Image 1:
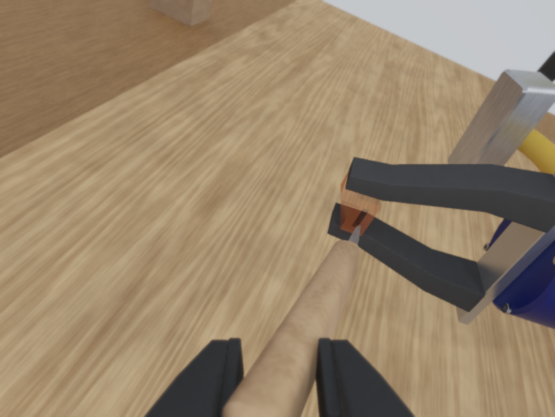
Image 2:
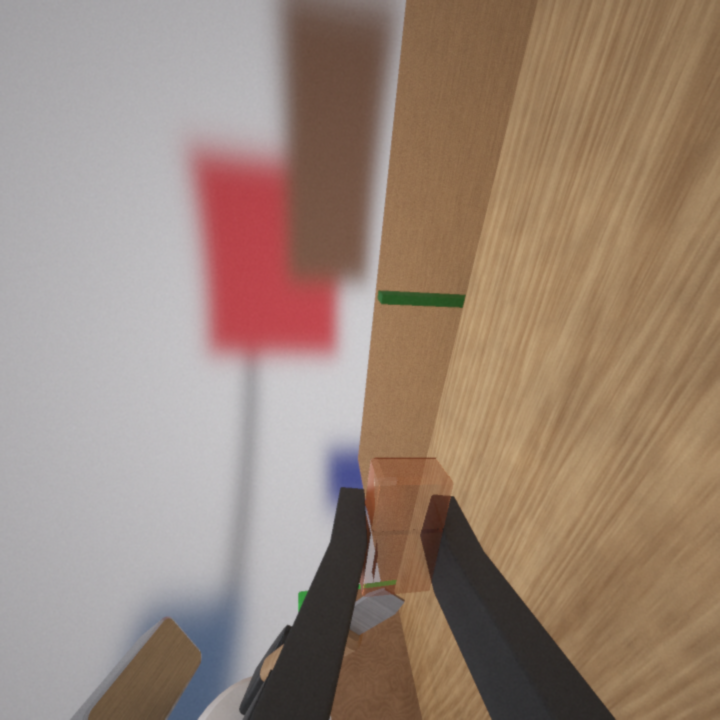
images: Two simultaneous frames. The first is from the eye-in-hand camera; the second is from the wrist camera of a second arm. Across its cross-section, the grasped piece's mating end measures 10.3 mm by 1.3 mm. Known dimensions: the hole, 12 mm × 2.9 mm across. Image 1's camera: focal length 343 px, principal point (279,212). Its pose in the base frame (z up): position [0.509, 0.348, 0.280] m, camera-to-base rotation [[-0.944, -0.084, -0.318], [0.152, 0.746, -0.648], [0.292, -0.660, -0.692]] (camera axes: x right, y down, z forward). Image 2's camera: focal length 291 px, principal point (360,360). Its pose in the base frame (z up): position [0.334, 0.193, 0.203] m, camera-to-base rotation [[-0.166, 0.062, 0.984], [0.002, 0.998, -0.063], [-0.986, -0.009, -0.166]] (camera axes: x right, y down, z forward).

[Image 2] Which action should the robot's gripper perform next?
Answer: Swing the grasped piece's rear end 26° right and 12° towards the camera, pivoting on its leading end. Turn it 21° clockwise, as seen from its rear end. Shift the grasped piece 2 mm left and 1 mm towards the camera. Then guide it straight in.
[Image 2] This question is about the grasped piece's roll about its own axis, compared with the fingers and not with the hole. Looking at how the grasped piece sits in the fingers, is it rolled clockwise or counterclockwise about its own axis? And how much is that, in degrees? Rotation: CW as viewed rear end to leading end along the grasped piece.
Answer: 4° clockwise
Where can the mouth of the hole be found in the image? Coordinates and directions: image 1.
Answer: (360,218)
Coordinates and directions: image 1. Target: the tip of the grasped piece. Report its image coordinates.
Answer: (359,232)
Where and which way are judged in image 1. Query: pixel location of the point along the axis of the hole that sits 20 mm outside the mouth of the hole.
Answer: (362,249)
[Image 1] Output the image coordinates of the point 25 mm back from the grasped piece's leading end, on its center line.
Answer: (349,251)
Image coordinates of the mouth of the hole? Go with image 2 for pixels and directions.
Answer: (391,574)
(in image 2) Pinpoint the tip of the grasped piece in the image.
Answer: (394,594)
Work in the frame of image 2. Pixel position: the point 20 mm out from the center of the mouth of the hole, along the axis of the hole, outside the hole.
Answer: (383,624)
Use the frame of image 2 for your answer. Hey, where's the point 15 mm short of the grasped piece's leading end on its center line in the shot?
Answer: (371,610)
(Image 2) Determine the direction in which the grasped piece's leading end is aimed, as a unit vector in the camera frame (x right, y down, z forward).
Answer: [0.47, -0.74, -0.49]
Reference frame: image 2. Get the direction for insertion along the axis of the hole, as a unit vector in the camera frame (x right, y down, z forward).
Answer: [0.11, -0.96, -0.24]
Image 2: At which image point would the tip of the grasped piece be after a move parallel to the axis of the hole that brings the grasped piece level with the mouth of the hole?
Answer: (398,575)
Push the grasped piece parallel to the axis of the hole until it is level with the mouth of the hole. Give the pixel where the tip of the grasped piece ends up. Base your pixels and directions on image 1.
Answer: (358,221)
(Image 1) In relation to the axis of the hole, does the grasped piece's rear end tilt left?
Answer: Yes
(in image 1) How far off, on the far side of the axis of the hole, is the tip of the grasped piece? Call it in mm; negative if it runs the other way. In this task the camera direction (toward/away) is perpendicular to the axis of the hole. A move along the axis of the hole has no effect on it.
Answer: 2
